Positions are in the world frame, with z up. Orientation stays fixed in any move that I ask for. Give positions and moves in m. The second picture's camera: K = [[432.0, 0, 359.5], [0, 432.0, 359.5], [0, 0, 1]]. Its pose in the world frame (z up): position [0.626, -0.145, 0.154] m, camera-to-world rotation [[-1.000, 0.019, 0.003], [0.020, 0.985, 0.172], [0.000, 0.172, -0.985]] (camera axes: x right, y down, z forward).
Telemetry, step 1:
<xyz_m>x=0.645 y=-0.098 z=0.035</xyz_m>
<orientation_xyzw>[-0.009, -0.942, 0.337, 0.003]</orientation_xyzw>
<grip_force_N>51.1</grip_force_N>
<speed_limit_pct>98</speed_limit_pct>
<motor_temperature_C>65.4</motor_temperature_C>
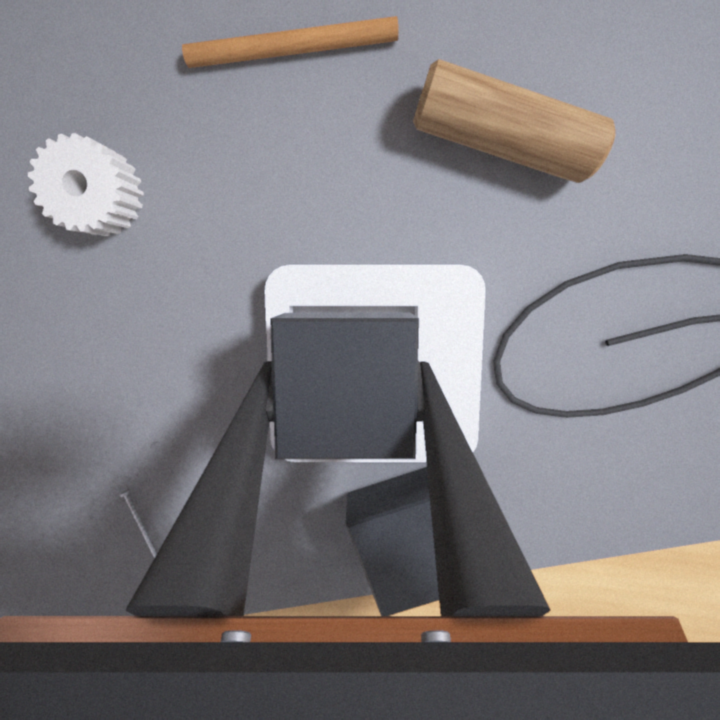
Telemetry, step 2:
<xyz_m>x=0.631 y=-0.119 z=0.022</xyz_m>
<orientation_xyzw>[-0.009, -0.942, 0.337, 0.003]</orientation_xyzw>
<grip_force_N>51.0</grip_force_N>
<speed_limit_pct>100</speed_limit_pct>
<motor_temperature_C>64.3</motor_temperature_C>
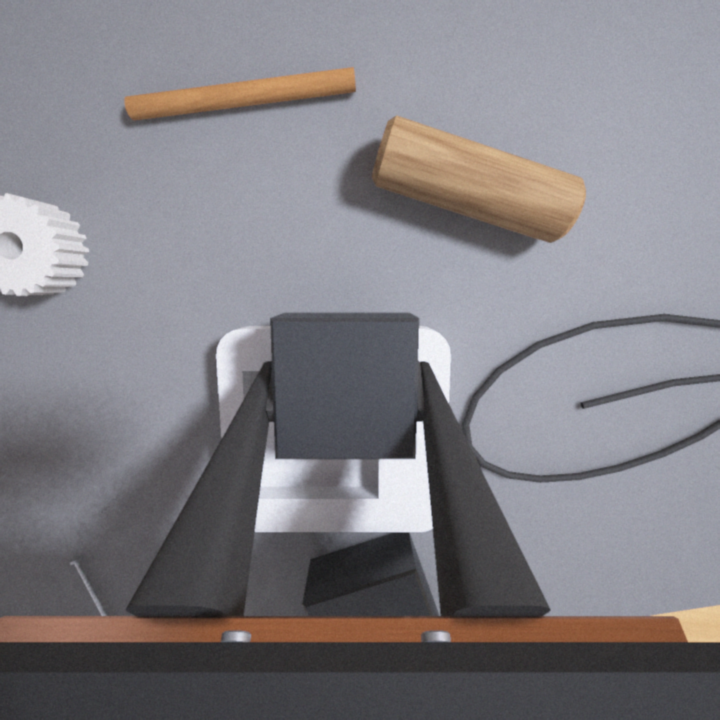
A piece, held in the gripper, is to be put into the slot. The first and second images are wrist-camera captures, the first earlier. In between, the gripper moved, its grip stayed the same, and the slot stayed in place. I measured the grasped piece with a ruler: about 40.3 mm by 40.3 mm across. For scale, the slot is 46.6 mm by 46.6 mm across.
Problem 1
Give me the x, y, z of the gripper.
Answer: x=0.631 y=-0.119 z=0.022
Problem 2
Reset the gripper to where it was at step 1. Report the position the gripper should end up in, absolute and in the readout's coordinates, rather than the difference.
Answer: x=0.645 y=-0.098 z=0.035
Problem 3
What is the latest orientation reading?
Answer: [-0.009, -0.942, 0.337, 0.003]
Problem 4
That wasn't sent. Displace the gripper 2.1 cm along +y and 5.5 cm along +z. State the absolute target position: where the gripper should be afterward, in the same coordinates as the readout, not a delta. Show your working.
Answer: Now at x=0.631 y=-0.119 z=0.022
Move by x=0.000 y=0.021 z=0.055
x: 0.631 + 0.000 = 0.631
y: -0.119 + 0.021 = -0.098
z: 0.022 + 0.055 = 0.077
Answer: x=0.631 y=-0.098 z=0.077
